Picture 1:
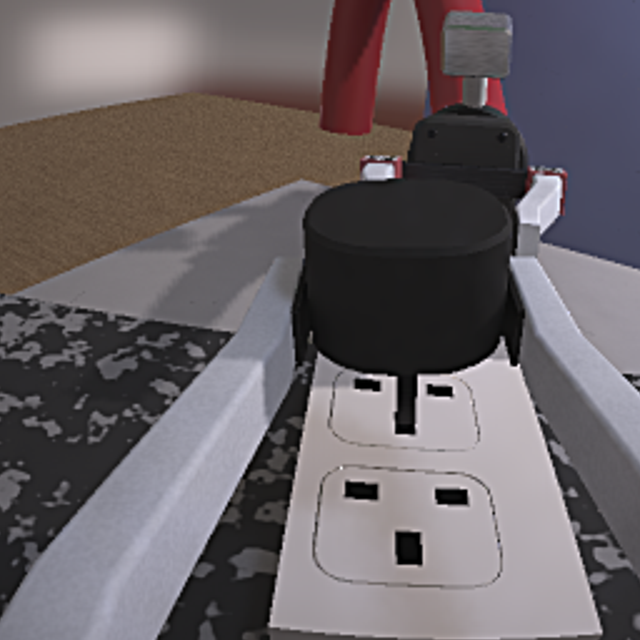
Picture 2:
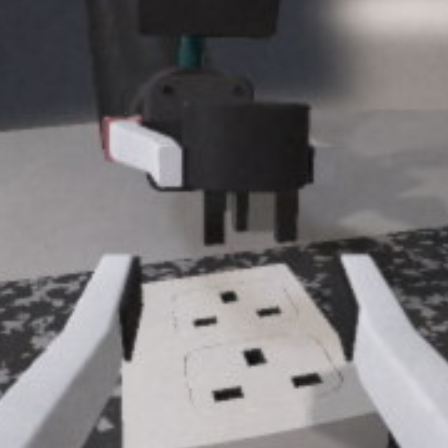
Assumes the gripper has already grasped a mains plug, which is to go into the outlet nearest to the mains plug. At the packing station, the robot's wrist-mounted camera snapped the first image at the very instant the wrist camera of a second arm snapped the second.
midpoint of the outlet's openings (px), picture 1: [408, 523]
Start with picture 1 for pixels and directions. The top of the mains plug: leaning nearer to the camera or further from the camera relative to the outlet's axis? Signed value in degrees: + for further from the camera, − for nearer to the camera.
-4
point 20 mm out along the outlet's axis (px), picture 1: [419, 461]
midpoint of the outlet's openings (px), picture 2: [232, 305]
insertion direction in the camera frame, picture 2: [0.09, 0.93, 0.34]
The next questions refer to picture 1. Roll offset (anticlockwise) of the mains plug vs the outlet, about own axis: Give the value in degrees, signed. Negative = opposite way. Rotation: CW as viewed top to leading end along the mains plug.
0
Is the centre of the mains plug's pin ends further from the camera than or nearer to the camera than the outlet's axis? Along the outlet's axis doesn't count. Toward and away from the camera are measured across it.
further
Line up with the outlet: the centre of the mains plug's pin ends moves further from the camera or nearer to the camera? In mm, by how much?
nearer, 11.5 mm
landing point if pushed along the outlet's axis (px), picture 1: [390, 485]
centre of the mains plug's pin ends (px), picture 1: [405, 389]
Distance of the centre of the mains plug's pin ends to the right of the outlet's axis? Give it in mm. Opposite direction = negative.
-5.7
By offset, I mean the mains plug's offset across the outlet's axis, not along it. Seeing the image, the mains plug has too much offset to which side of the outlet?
The left
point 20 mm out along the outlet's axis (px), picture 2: [227, 252]
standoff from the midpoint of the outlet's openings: 29.6 mm
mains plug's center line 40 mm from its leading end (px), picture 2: [246, 108]
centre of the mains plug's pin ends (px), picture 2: [243, 235]
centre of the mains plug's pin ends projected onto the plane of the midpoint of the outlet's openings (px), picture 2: [250, 318]
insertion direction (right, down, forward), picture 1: [-0.11, 0.92, 0.38]
